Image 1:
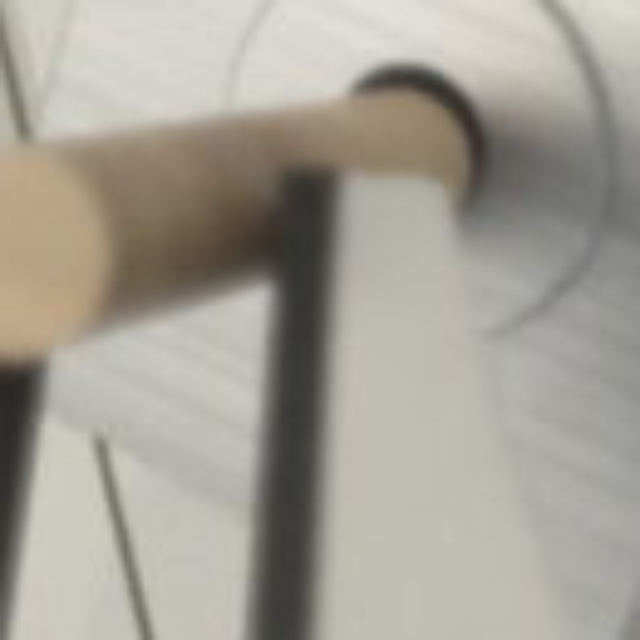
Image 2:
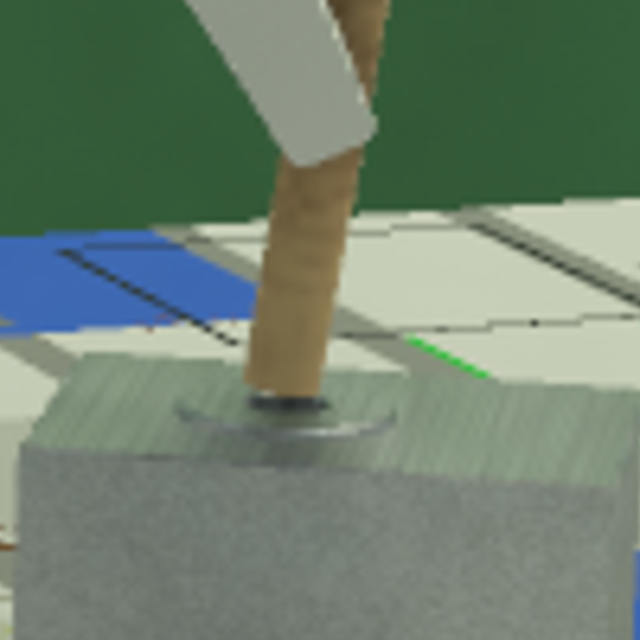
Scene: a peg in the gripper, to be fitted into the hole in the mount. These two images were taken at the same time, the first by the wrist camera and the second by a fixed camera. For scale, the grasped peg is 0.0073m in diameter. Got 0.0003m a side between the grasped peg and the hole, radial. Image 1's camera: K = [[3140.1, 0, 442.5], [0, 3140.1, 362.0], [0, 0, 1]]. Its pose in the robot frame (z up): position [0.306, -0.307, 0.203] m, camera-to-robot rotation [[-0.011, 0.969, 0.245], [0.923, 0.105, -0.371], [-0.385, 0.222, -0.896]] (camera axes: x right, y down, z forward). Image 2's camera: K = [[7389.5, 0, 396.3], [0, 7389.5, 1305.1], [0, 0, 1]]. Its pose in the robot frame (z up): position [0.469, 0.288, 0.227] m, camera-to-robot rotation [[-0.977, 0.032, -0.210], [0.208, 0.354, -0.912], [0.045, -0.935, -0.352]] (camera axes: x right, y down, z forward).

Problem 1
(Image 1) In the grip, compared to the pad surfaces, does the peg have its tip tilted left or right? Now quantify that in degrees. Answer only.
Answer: 17 deg right
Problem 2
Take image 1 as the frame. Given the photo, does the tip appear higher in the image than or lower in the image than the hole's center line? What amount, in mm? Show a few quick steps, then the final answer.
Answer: Tip at (397, 166), hole at (408, 145)
Gap along the axis ≈ 1.8 mm
Pushed straight in, it lands at (412, 159)
Its miss has a component of 14.5 px down in the image
Scale that way ≈ 20.57 px/mm
Offset = 14.5 / 20.57 = 0.7 mm
Answer: 0.7 mm lower
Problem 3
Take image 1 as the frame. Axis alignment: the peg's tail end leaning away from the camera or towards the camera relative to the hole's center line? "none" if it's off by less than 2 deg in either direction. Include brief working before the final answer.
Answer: Tip at (397, 166)
30 mm back along its center line: (168, 217)
If it were straight, that would be at (95, 291)
The difference has a component of 91.3 px towards the camera
At about 21.91 px/mm, that's 91.3 / 21.91 = 4.2 mm
Its tail end leans asin(4.2 / 30) = 8° that way, so its tip points away from the camera
Answer: towards
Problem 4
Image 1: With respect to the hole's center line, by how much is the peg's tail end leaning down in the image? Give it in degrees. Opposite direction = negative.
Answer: -3
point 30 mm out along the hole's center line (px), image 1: (113, 265)
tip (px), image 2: (281, 383)
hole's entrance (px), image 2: (287, 402)
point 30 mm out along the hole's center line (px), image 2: (300, 79)
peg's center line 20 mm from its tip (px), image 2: (317, 176)
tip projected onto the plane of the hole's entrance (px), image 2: (280, 403)
